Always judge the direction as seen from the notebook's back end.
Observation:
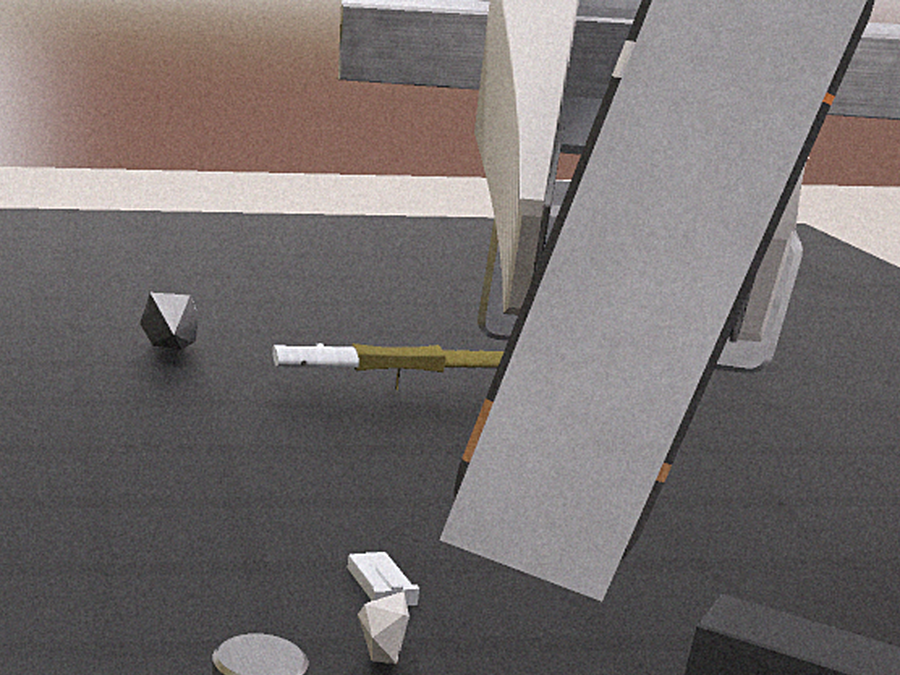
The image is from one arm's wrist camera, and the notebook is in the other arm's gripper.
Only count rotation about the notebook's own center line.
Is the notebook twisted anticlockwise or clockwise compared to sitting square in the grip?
Anticlockwise
